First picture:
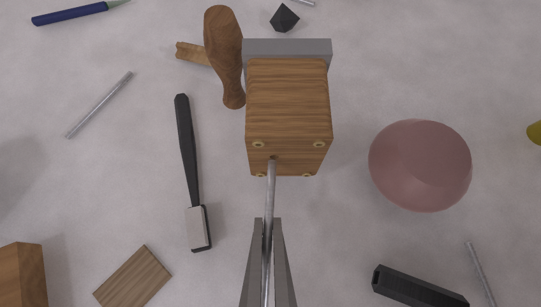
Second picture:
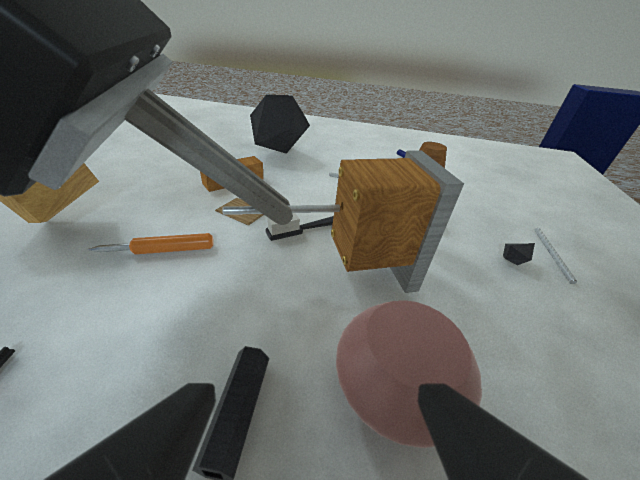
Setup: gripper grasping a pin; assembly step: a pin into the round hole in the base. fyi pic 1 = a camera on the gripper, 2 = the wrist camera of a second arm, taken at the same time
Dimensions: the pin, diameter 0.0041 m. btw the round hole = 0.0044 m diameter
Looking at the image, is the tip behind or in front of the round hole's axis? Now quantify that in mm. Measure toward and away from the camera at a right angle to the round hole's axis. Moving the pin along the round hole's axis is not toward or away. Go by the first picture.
Behind, 1.8 mm
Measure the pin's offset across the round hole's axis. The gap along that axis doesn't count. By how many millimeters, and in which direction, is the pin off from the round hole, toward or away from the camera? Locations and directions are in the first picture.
1.8 mm away from the camera
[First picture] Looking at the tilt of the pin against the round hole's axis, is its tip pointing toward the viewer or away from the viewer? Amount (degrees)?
0 degrees
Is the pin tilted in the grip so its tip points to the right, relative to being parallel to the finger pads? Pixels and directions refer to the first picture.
Yes
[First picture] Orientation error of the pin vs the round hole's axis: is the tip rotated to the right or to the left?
Right
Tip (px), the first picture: (272, 160)
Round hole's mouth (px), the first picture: (274, 156)
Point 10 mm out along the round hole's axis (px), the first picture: (274, 177)
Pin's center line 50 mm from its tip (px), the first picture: (265, 275)
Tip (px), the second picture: (340, 208)
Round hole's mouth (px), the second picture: (342, 206)
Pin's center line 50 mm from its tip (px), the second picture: (246, 210)
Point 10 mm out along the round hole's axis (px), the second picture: (324, 207)
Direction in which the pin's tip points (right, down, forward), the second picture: [0.99, -0.04, 0.15]
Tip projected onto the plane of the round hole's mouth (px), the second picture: (341, 208)
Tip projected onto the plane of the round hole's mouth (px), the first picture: (272, 158)
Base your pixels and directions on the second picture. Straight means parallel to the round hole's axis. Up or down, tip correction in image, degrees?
Up 2°
